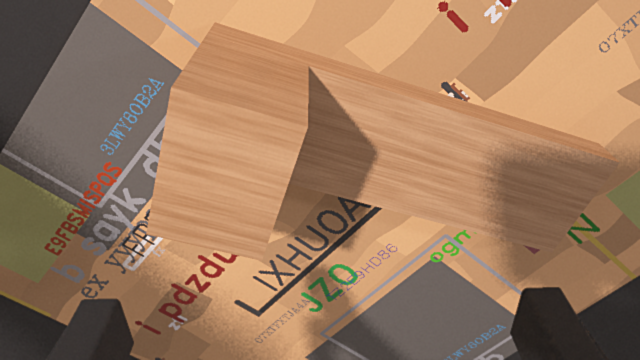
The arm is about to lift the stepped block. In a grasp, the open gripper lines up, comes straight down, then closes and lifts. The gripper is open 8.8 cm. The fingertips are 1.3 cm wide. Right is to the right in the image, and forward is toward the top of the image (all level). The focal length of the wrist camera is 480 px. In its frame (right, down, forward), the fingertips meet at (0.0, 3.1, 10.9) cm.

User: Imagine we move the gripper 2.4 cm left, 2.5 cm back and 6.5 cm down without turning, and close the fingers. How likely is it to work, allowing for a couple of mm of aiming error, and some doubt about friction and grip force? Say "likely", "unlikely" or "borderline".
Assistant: unlikely

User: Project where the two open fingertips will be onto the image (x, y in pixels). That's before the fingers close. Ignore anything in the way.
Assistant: (132, 231) and (371, 224)

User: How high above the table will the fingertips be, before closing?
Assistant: 3.0 cm
